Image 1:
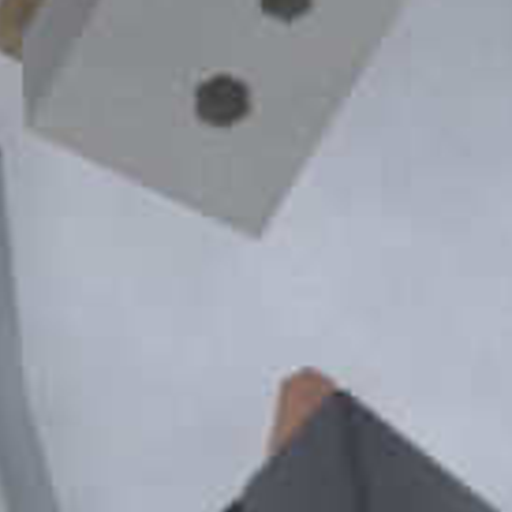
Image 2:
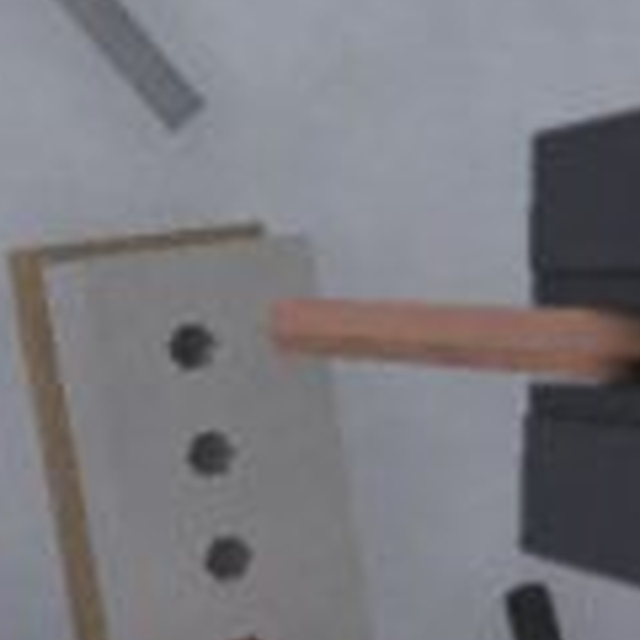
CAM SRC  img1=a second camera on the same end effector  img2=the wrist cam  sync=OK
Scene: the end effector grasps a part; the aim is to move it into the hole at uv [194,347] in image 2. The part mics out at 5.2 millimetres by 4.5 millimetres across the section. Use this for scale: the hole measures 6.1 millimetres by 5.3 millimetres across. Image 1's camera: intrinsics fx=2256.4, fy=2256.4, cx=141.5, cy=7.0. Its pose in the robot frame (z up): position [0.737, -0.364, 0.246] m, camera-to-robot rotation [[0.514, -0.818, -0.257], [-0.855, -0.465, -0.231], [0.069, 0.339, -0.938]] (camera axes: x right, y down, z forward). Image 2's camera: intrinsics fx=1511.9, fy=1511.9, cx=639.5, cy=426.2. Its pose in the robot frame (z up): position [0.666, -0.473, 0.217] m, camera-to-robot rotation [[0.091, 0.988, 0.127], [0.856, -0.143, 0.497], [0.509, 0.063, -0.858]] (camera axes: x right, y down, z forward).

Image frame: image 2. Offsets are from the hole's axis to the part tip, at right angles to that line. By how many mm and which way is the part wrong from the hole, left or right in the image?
4.6 mm left

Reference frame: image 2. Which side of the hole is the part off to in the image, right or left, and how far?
Left, 4.6 mm

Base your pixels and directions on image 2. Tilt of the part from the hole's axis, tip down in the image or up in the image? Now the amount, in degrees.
Up, 1.6°

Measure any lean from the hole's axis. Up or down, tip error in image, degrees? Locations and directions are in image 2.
Up 1.6°

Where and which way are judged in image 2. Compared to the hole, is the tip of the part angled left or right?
Left.

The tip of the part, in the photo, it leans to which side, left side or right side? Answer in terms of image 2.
left

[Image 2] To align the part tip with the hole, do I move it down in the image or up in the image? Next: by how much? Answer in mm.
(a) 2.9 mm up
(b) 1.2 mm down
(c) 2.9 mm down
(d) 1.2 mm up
c
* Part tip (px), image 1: (309, 395)
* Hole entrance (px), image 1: (222, 101)
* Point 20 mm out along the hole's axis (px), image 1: (244, 183)
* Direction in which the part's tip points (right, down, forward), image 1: [0.12, -0.16, 0.98]
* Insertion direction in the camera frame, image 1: [-0.07, -0.34, 0.94]
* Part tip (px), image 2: (286, 325)
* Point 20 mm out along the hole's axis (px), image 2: (242, 350)
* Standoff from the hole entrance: 50.2 mm
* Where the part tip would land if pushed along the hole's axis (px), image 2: (153, 322)
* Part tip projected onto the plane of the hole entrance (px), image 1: (240, 147)

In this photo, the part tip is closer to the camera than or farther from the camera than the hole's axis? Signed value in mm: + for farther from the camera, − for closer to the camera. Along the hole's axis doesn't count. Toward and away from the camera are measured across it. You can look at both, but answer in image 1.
5.4

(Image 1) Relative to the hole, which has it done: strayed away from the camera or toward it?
away
